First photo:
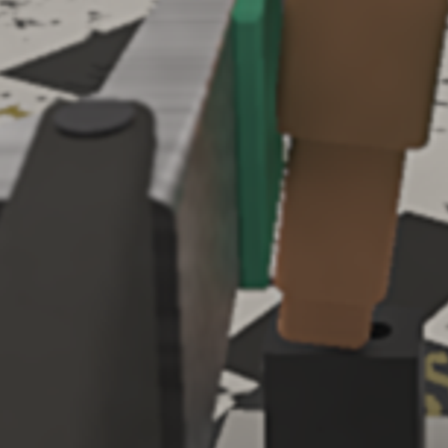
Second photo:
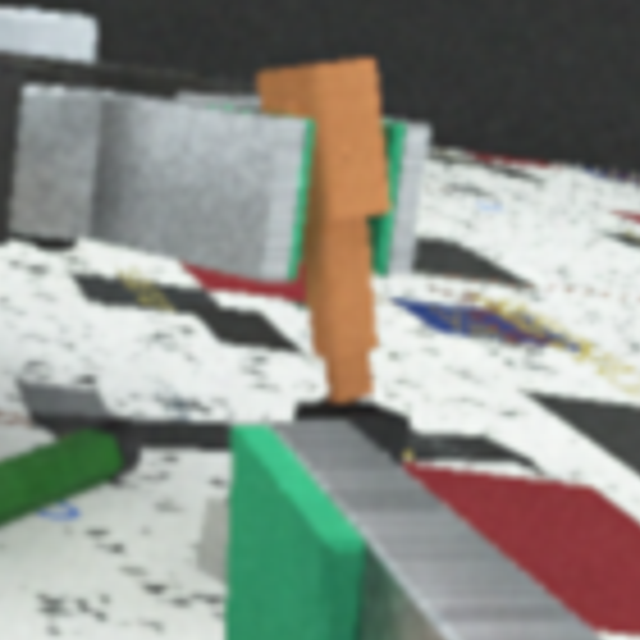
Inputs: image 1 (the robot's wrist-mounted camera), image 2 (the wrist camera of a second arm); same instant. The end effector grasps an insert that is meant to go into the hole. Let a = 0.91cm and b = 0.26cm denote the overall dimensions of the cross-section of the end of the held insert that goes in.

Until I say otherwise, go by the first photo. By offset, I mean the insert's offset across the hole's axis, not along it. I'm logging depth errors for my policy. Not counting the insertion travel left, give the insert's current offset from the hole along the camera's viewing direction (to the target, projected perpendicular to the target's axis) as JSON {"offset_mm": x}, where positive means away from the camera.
{"offset_mm": -2.3}

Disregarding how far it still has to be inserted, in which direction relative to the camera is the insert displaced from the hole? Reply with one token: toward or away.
toward

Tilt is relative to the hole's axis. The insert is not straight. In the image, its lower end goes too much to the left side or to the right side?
left

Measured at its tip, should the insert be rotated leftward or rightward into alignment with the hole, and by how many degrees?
Rightward, 7°

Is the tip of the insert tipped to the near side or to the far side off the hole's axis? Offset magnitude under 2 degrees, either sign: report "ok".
Far side

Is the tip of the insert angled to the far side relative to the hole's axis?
Yes

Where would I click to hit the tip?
(323, 334)

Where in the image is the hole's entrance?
(344, 329)

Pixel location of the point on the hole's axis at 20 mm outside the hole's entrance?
(340, 141)

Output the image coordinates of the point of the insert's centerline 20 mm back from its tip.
(344, 170)

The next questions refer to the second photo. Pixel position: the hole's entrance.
(353, 409)

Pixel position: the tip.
(351, 398)

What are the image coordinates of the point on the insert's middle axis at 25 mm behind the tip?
(333, 234)

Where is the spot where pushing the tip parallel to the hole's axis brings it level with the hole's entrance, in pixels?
(350, 403)

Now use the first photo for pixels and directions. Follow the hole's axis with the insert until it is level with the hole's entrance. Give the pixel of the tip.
(323, 343)

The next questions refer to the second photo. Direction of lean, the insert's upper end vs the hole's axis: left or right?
Left

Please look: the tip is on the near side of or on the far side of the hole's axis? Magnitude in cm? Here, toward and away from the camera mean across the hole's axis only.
Far side, 0.31 cm

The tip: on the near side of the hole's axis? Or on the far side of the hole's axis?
Far side
